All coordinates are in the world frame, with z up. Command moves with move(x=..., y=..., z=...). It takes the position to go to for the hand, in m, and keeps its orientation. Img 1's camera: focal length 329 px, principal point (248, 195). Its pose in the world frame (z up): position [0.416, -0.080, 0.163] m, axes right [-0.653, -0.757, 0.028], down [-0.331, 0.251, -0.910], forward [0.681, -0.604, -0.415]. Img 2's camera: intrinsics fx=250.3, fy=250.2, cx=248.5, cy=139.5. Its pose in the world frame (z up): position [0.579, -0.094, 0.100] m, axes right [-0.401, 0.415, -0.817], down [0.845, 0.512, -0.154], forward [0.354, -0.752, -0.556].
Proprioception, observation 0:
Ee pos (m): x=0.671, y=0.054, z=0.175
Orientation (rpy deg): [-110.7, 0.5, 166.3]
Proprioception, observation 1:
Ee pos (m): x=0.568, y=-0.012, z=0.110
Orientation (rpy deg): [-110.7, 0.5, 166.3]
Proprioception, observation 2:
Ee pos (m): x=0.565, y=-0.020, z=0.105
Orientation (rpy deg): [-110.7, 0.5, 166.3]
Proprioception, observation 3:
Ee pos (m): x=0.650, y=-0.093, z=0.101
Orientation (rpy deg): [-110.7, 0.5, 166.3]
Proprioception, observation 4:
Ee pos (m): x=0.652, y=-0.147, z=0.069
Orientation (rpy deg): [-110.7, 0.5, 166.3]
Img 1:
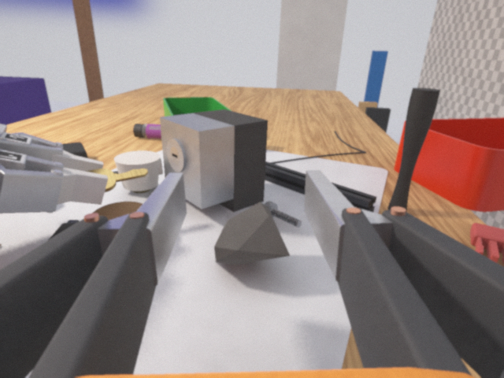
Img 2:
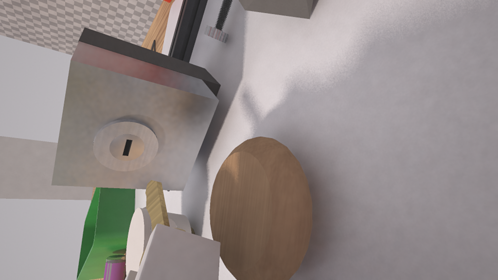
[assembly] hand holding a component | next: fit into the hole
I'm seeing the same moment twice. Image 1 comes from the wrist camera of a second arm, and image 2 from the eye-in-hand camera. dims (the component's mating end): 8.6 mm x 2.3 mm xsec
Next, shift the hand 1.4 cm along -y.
move(x=0.652, y=-0.161, z=0.069)
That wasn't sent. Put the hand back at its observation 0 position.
move(x=0.671, y=0.054, z=0.175)
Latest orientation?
[-110.7, 0.5, 166.3]
